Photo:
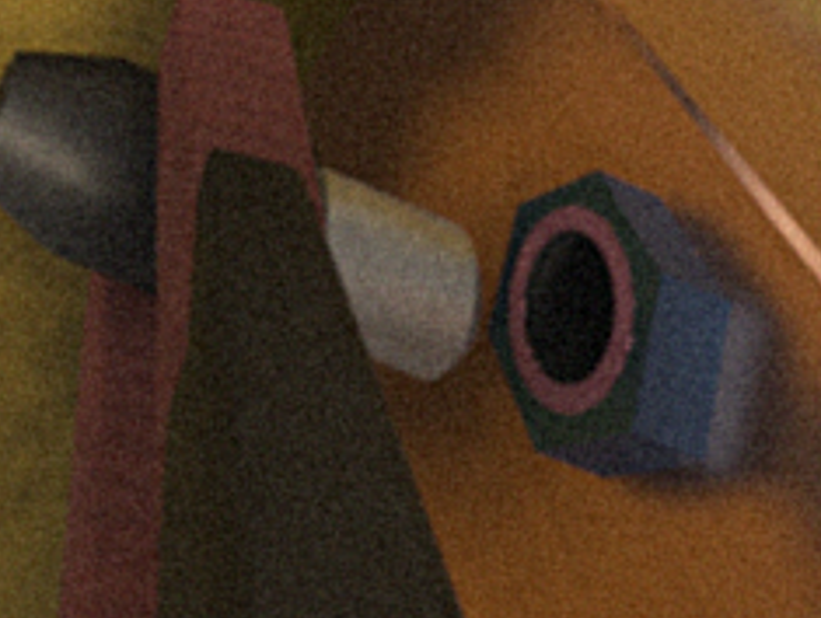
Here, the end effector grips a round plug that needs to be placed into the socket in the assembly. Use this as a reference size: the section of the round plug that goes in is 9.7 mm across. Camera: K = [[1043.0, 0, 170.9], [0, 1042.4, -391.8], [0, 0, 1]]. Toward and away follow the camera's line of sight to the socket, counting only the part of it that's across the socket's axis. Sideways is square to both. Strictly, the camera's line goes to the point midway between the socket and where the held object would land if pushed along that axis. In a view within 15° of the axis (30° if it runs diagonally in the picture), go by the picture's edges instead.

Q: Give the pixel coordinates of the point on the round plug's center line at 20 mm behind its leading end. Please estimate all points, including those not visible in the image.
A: x=198, y=197
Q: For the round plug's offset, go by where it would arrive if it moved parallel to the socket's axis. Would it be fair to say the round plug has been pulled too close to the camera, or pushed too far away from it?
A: pulled
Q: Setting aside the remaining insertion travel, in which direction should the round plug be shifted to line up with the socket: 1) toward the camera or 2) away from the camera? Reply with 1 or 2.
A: 2
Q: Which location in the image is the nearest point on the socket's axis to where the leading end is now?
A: x=457, y=259
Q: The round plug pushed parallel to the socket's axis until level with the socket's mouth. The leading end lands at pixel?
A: x=568, y=351
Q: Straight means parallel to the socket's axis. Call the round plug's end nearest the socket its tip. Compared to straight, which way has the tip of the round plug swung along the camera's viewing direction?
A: Toward the camera
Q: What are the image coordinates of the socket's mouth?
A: x=567, y=304
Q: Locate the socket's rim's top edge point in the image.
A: x=578, y=230
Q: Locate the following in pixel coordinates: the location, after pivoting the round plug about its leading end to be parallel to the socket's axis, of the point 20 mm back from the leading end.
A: x=205, y=204
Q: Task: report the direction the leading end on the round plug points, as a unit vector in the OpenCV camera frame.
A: [0.90, 0.42, 0.08]
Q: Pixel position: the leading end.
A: x=455, y=305
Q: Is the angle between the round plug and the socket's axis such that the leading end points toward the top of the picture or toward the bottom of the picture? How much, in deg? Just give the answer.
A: 1° down
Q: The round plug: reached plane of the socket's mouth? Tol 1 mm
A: No
